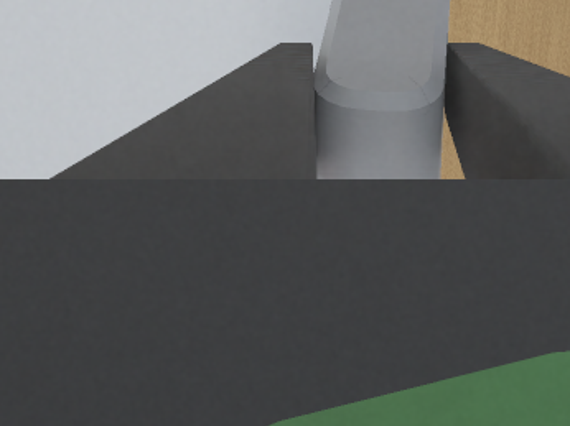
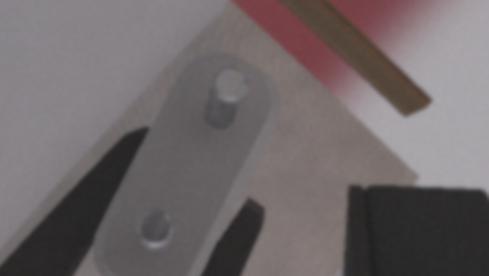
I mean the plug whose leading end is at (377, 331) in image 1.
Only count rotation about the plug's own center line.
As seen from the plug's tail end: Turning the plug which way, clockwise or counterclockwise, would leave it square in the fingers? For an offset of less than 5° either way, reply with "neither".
counterclockwise
